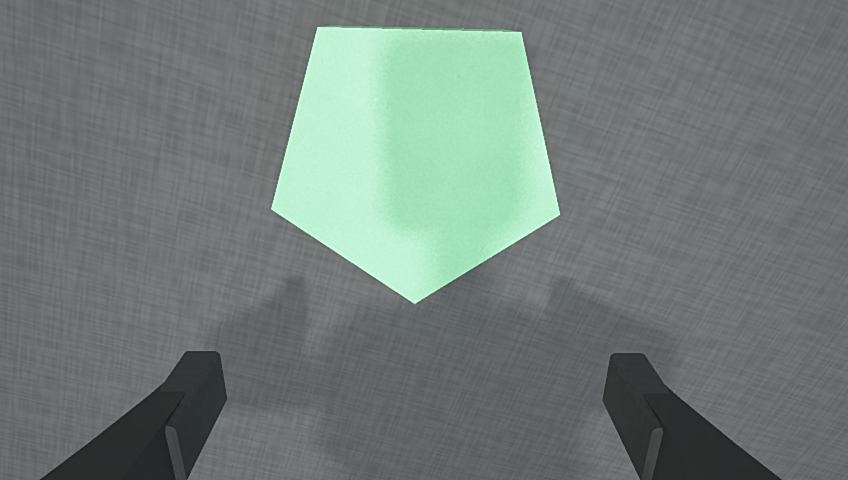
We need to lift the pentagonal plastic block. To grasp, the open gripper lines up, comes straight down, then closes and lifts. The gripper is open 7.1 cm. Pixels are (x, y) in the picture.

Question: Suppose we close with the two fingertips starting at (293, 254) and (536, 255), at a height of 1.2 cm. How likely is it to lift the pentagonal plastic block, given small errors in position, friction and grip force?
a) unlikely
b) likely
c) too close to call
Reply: a
